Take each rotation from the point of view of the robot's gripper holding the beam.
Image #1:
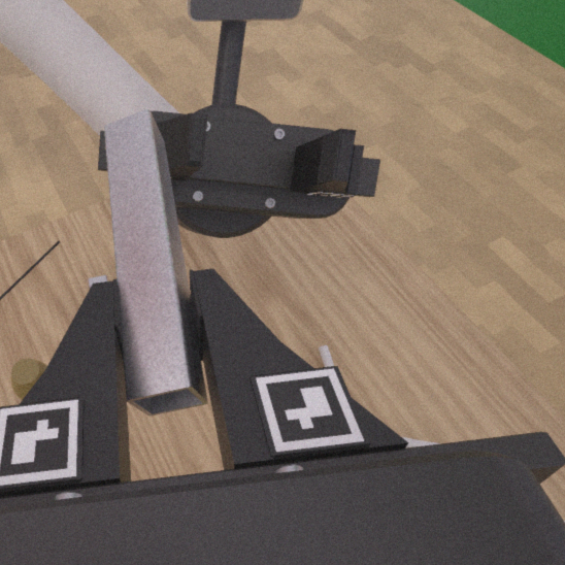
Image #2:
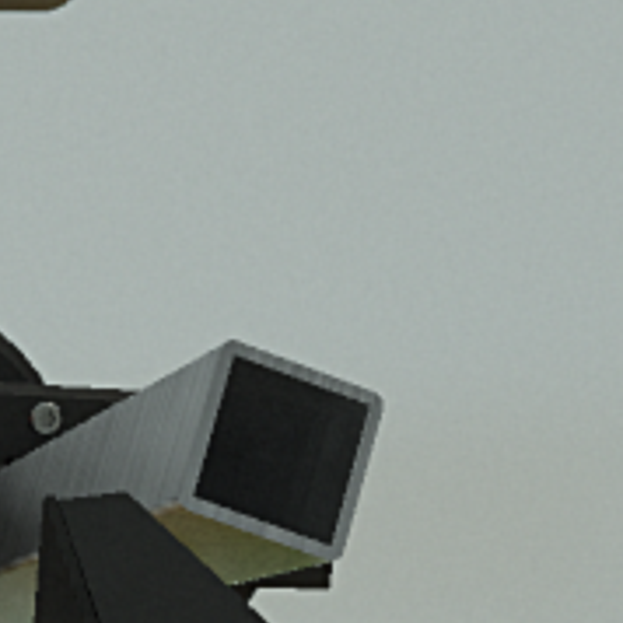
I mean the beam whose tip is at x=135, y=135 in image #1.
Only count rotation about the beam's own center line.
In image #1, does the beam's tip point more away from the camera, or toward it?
away
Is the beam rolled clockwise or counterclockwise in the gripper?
counterclockwise
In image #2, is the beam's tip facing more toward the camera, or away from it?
toward
